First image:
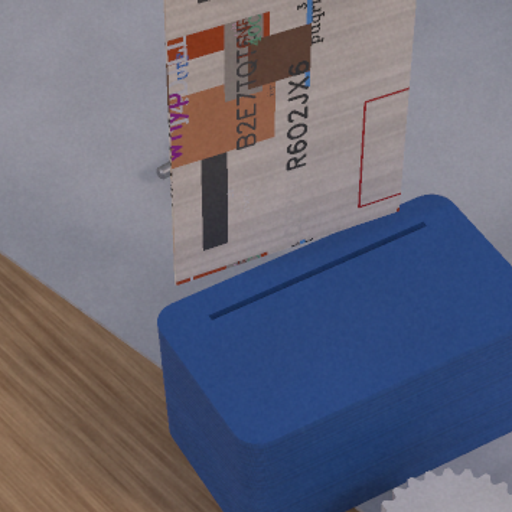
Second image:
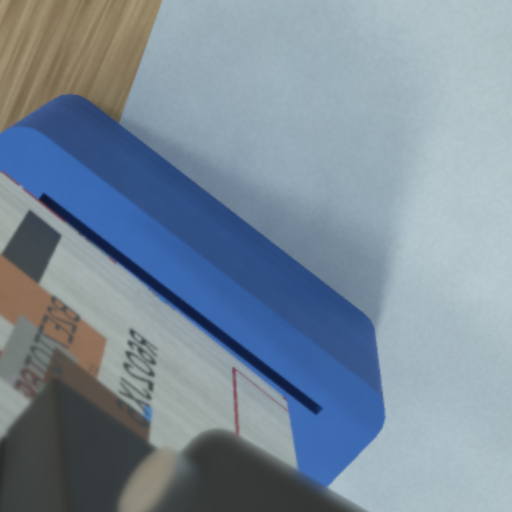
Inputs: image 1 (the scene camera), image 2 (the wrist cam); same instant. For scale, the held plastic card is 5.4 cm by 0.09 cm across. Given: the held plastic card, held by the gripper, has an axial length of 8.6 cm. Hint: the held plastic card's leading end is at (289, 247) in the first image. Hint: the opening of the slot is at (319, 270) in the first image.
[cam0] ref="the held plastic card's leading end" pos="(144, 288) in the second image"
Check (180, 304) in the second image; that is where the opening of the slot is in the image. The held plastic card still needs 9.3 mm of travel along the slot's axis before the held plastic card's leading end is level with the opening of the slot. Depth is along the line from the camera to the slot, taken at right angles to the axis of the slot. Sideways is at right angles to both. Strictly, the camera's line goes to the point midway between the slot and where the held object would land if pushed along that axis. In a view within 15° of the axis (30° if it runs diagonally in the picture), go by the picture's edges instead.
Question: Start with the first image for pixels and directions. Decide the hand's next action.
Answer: Swing the held plastic card's rear end 2 degrees to the left and 5 degrees toward the viewer, pivoting on its tip. Roll it 2 degrees anticlockwise, as seen from its rear end. Shift the held plastic card 6.5 mm to the right and 1.9 mm away from the viewer. Then push it straight in.
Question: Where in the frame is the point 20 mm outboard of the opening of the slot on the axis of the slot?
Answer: (319, 204)
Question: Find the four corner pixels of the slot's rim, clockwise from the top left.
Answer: (211, 314), (420, 222), (424, 227), (214, 318)
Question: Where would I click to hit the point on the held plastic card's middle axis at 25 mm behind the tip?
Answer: (291, 154)
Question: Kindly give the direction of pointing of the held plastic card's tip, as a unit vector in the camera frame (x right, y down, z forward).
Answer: [0.02, 0.69, 0.73]
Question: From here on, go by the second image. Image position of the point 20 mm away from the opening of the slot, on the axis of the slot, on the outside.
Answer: (164, 347)
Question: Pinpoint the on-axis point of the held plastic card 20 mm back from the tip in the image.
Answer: (136, 332)
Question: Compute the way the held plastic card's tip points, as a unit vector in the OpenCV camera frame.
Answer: [0.13, -0.29, 0.95]
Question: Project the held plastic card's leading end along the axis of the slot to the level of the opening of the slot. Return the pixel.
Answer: (152, 270)
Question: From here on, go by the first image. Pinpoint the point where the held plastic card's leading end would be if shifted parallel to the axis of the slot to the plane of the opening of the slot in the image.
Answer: (289, 276)
